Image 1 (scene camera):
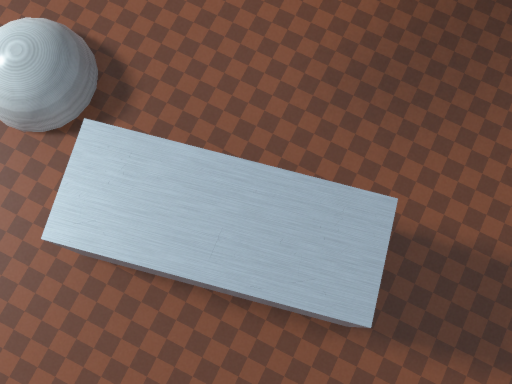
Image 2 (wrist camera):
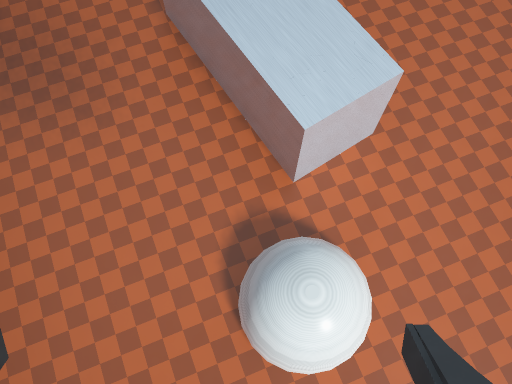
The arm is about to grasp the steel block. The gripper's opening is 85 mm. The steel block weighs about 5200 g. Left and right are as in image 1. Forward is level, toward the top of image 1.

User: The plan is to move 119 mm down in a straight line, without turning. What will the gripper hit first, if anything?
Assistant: Nothing
